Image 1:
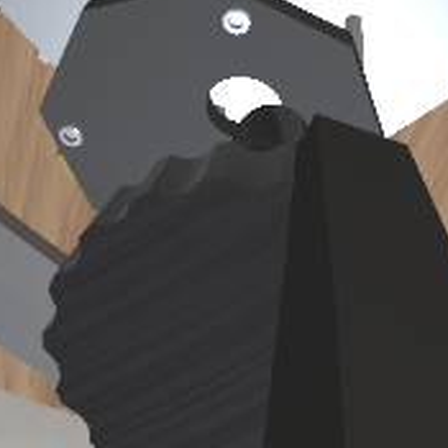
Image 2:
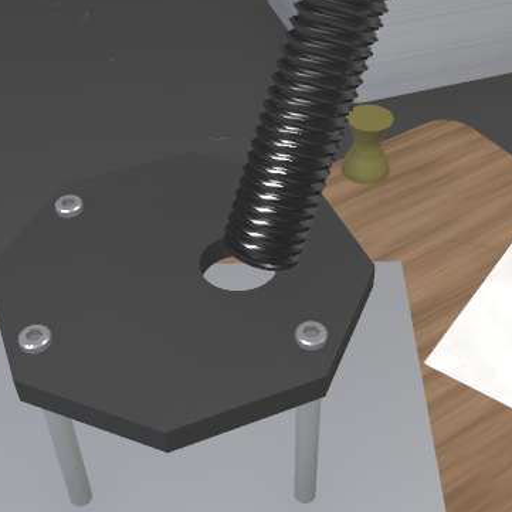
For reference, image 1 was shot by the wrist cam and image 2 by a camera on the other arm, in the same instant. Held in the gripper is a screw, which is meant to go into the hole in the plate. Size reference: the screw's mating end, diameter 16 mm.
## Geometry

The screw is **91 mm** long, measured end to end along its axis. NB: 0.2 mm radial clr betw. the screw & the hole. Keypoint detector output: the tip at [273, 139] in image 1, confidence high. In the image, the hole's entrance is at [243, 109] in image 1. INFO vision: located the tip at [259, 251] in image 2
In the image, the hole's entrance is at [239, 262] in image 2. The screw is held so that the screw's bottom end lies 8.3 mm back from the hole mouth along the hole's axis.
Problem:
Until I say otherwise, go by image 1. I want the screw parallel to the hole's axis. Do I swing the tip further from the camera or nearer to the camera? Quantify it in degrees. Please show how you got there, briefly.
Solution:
If it were straight, the screw would be seen about 38° from end-on
It's seen about 14° from end-on
Its back end leans 38 - 14 = 24° nearer to the camera, so its tip points further from the camera
So: Nearer, 24°

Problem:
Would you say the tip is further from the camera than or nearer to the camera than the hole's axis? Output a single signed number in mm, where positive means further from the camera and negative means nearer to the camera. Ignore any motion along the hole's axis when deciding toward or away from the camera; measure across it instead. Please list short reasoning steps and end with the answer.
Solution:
Image 1: tip at [273, 139], hole at [243, 109]
Image 2: tip at [259, 251], hole at [239, 262]
Let g be the gap along the axis, d the offset away from image 1's camera, and s the offset to the right in image 1
s ≈ 7.1 mm
In image 1 it looks 4.9 mm out along the axis: 0.59 g + 0.81 d - 0.03 s = 4.9
In image 2 it looks 1.9 mm out along the axis: 0.72 g - 0.43 d - 0.55 s = 1.9
Solving: g = 8.2 mm, d = 0.3 mm
So: 0.3
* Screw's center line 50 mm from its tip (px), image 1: [263, 221]
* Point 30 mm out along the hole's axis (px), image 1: [224, 201]
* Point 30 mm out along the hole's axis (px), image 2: [233, 143]
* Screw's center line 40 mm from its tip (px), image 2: [324, 56]
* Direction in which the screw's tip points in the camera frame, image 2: [-0.29, 0.86, 0.42]
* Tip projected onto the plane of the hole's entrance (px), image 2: [260, 281]
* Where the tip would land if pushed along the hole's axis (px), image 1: [276, 116]

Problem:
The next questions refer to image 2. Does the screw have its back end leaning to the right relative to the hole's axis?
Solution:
Yes

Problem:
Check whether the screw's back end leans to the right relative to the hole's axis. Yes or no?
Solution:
Yes

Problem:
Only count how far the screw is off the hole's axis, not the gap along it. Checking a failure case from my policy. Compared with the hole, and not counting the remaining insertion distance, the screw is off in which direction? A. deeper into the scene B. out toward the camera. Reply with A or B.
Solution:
B
